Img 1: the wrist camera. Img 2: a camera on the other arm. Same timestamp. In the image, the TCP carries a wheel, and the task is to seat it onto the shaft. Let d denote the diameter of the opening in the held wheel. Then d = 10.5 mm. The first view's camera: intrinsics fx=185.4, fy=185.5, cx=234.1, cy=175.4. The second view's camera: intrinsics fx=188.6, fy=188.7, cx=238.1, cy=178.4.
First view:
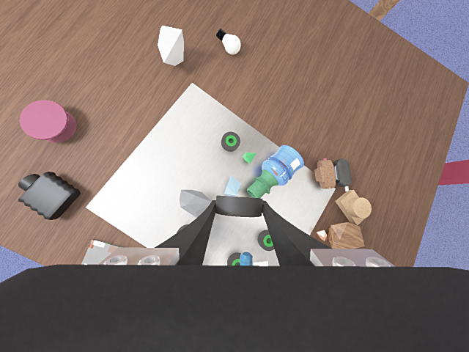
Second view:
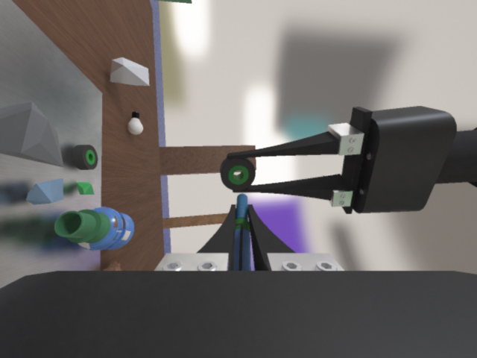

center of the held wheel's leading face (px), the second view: (238, 175)
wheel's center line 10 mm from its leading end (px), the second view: (237, 171)
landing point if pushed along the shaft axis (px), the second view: (237, 191)
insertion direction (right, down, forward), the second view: [-0.04, 0.48, -0.88]
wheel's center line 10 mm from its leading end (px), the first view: (239, 201)
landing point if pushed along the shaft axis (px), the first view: (237, 251)
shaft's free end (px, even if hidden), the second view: (242, 197)
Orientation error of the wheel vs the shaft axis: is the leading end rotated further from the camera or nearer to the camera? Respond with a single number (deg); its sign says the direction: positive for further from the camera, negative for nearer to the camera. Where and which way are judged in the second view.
-5
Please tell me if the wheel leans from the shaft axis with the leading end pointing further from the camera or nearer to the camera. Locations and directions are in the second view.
nearer
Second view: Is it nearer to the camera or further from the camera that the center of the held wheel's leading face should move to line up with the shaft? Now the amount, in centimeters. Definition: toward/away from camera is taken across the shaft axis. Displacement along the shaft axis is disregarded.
further, 0.59 cm
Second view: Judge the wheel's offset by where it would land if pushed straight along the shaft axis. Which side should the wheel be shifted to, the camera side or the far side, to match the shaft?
The far side, 5.9 mm.
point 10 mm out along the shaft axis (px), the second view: (242, 190)
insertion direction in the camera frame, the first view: [-0.02, 1.00, 0.08]
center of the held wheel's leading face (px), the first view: (238, 214)
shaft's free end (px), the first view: (246, 253)
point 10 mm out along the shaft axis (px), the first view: (246, 241)
